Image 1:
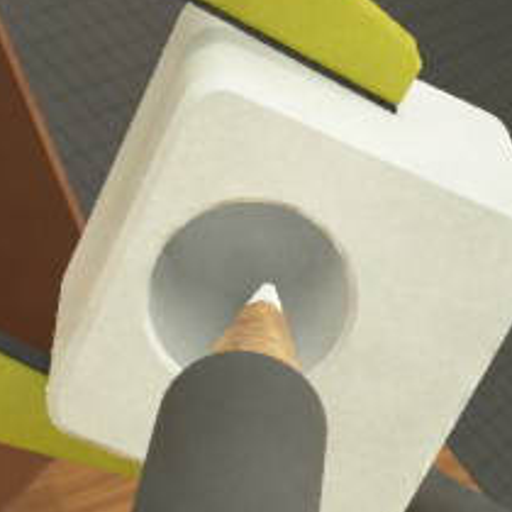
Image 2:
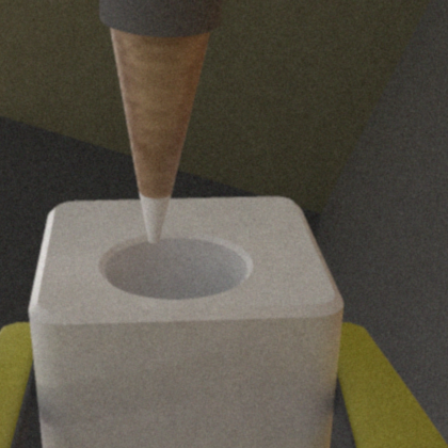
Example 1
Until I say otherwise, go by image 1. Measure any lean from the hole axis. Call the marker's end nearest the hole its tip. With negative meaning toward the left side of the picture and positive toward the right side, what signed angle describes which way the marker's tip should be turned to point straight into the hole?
-6°
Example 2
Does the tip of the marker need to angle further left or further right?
Further left
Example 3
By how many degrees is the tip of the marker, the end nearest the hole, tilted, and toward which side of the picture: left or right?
6° to the right
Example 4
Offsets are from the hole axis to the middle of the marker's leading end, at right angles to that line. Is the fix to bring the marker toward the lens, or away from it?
Away from the lens, 2.5 mm.
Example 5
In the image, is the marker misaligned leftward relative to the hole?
No
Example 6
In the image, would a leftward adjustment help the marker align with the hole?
Yes
